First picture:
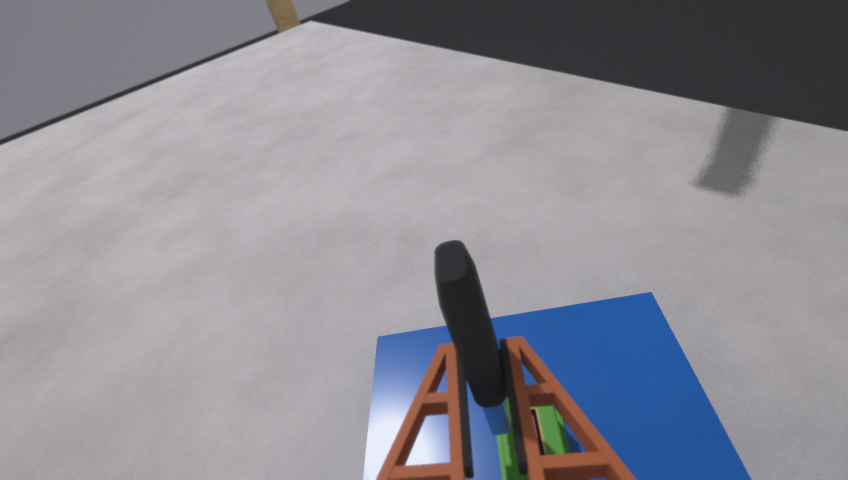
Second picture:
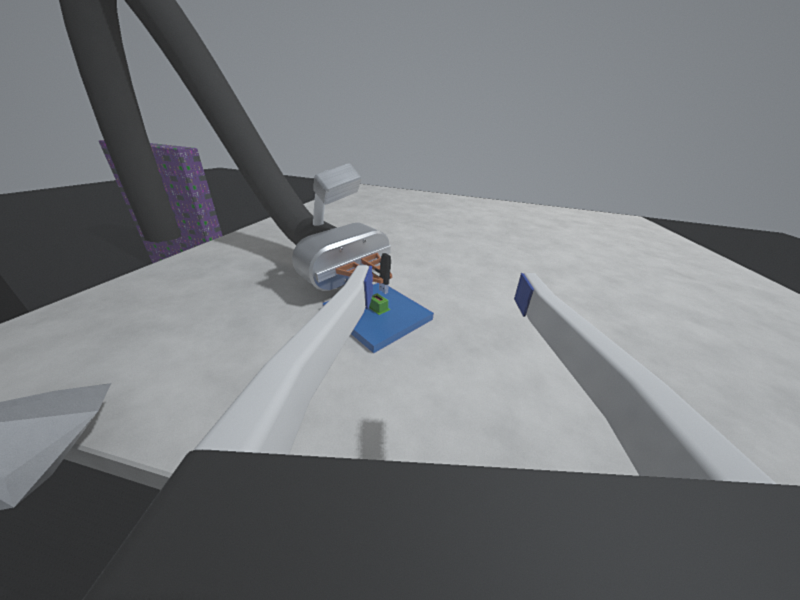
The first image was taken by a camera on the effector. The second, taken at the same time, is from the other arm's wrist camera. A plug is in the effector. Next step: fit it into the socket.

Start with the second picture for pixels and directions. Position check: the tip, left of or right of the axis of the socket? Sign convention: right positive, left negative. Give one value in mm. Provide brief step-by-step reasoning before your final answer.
Tip at (383, 291), socket at (378, 298)
Gap along the axis ≈ 8.1 mm
Pushed straight in, it lands at (383, 297)
Its miss has a component of 4.8 px right
Scale that way ≈ 0.84 px/mm
Offset = 4.8 / 0.84 = 5.7 mm
So: 5.7
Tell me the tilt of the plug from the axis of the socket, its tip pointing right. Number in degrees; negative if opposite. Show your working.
Tip at (383, 291)
30 mm back along its center line: (385, 268)
If it were straight, that would be at (383, 268)
The difference has a component of 1.3 px right
At about 0.89 px/mm, that's 1.3 / 0.89 = 1.5 mm
Its back end leans asin(1.5 / 30) = 3° that way, so its tip points left
So: -3
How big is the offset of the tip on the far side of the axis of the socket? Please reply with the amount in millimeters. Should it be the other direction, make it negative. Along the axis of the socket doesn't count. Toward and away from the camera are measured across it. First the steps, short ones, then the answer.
The second picture: tip at (383, 291), socket at (378, 298)
The first picture: tip at (499, 410), socket at (530, 433)
Let g be the gap along the axis, d the offset away from the second picture's camera, and s the offset to the right in the second picture
s ≈ 5.7 mm
In the second picture it looks 8.2 mm out along the axis: 0.85 g + 0.53 d - 0.01 s = 8.2
In the first picture it looks 5.6 mm out along the axis: 0.48 g - 0.66 d + 0.58 s = 5.6
Solving: g = 8.2 mm, d = 2.5 mm
So: 2.5
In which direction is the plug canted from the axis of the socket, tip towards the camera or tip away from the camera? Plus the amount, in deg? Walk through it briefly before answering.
If it were straight, the plug would be seen about 60° from end-on
It's seen about 60° from end-on
Its back end leans 60 - 60 = 0°
So: 0°
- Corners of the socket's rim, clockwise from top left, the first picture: (516, 411), (535, 408), (545, 457), (524, 459)
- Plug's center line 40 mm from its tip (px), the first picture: (458, 287)
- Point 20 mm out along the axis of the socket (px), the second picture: (378, 283)
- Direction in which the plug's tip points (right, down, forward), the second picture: [-0.12, 0.85, 0.51]
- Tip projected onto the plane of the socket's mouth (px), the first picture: (503, 429)
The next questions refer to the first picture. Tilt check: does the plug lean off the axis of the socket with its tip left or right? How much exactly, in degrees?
Right, 2°
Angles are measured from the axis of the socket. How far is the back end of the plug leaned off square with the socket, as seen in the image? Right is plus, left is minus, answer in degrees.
-2°
